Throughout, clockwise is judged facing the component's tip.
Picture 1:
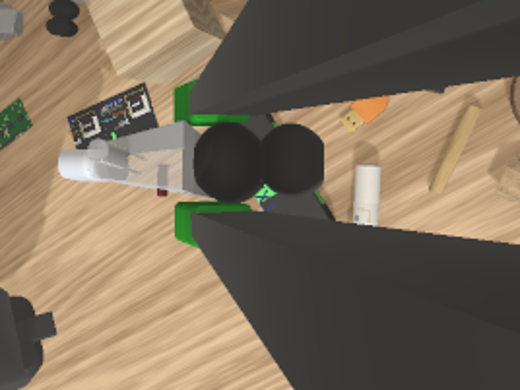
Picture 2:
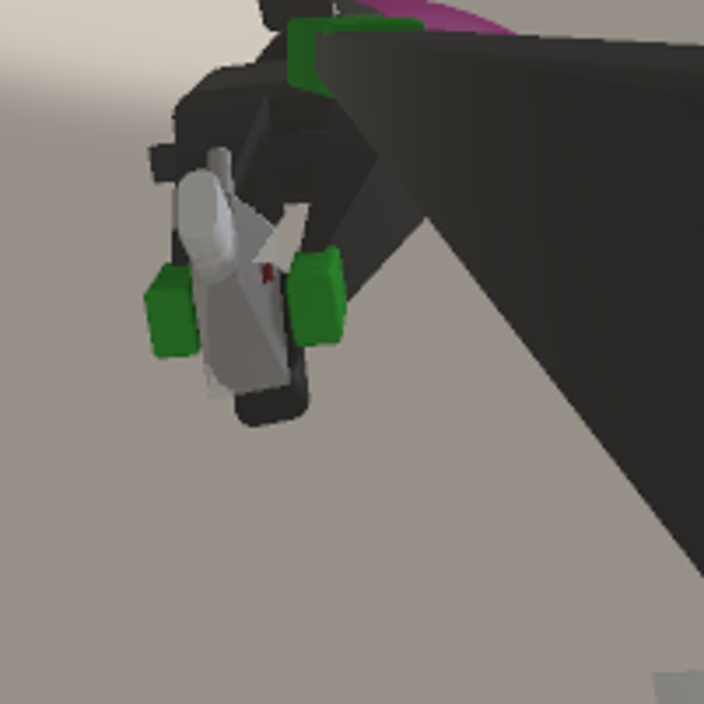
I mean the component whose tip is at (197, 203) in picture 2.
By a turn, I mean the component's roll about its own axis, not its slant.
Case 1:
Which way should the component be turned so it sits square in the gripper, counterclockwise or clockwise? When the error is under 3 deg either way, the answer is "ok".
Clockwise
